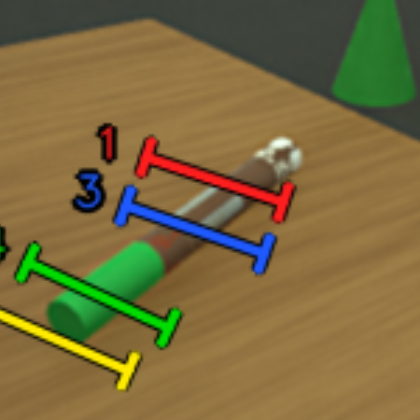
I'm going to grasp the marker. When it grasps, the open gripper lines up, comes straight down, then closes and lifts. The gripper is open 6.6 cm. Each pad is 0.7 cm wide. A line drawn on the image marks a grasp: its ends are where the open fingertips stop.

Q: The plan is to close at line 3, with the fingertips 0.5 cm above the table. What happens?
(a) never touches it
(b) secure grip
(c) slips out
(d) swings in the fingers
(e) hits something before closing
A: b
